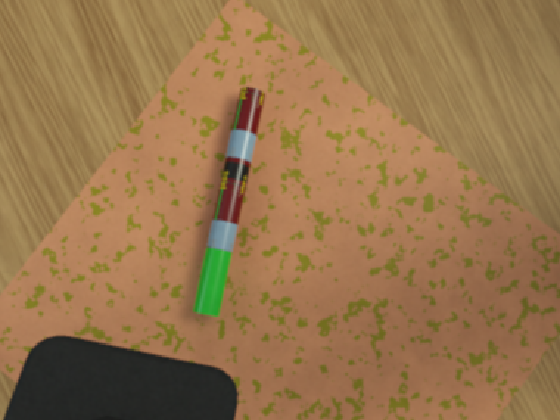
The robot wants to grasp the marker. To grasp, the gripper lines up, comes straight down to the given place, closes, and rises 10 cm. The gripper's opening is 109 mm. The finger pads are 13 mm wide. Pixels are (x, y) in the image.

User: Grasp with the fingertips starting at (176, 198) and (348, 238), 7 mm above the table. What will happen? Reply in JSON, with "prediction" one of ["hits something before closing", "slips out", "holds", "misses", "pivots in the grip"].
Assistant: {"prediction": "holds"}
